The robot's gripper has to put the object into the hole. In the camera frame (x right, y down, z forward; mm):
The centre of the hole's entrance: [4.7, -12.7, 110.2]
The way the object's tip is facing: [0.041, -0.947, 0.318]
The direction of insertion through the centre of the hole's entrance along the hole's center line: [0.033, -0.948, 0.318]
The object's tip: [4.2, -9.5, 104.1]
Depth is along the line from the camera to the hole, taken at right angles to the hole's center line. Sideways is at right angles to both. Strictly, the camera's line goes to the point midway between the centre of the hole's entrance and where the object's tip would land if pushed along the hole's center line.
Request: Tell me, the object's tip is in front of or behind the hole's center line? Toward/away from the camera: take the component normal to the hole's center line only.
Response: In front
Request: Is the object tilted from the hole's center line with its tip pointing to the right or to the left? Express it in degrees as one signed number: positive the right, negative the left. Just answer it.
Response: 0
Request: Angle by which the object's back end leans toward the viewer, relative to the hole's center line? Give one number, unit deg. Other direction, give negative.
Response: 0
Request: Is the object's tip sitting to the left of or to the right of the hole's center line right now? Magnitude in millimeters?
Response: Left, 0.3 mm
